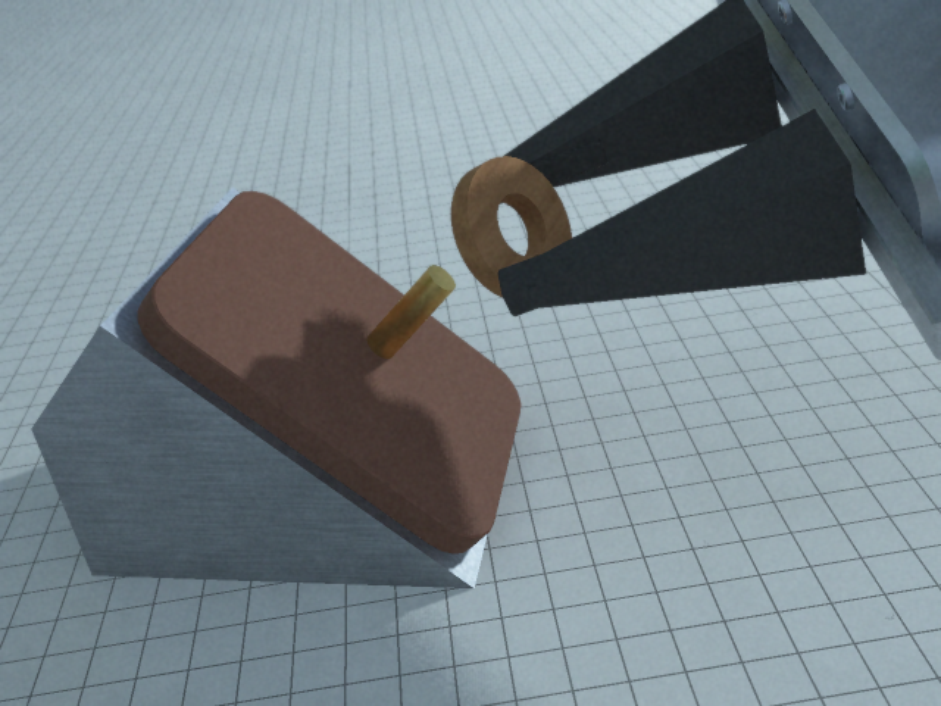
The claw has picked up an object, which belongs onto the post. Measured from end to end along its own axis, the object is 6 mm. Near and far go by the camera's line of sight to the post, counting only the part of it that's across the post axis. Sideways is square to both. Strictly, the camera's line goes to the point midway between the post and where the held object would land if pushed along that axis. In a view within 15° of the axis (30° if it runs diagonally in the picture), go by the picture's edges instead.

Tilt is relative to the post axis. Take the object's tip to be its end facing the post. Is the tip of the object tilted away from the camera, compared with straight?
Yes

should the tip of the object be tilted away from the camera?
no

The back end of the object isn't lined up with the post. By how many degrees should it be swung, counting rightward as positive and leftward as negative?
-16.6°

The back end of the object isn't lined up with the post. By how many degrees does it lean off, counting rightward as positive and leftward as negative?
+16.6°

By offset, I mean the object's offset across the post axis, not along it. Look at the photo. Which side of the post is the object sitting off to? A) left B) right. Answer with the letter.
B

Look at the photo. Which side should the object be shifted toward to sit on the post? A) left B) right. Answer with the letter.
A

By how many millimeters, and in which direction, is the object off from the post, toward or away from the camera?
5.0 mm away from the camera

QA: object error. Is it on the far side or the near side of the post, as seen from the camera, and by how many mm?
Far side, 5.0 mm

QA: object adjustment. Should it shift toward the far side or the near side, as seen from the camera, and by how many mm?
Near side, 5.0 mm
